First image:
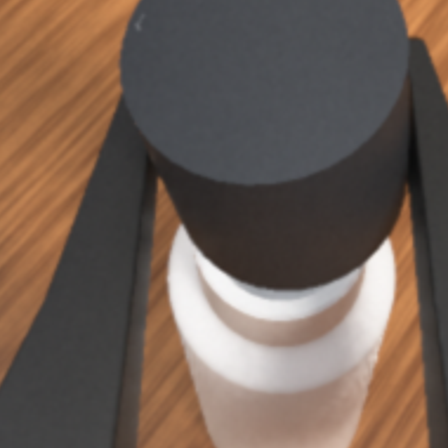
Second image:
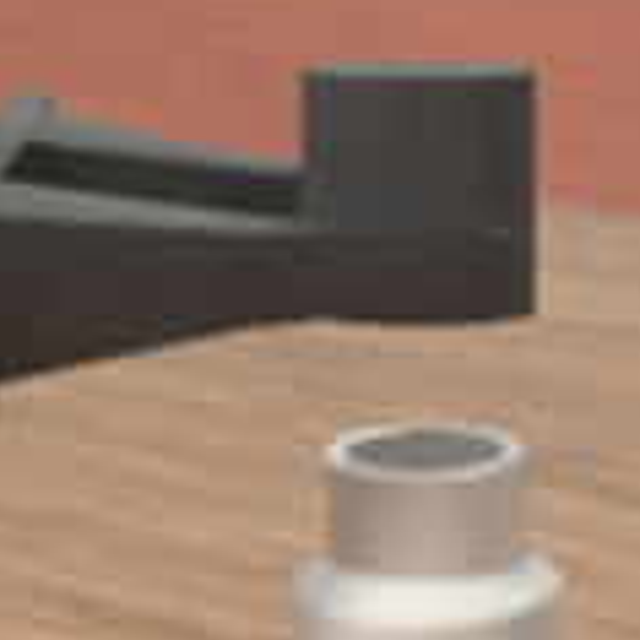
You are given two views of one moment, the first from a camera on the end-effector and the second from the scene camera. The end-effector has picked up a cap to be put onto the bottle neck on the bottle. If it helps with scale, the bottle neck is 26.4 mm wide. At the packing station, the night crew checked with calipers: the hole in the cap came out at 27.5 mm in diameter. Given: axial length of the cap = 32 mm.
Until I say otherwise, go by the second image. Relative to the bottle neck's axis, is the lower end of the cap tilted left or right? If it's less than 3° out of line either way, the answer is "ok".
ok
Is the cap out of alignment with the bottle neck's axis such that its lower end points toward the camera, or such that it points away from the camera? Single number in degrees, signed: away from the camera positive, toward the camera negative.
-5.5
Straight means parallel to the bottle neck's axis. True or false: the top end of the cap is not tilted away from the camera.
False
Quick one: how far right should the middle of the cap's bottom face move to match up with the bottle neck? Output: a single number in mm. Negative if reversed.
0
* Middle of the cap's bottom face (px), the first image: (290, 170)
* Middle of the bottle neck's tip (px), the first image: (281, 223)
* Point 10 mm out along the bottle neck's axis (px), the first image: (281, 196)
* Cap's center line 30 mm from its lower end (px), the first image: (264, 52)
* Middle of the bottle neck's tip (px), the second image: (425, 449)
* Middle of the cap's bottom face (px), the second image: (421, 312)
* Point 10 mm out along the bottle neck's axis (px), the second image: (423, 376)
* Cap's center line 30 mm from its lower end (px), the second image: (418, 80)
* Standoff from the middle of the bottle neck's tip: 19 mm
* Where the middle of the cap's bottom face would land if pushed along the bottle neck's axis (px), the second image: (424, 451)
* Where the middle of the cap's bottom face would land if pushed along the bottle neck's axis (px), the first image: (289, 224)
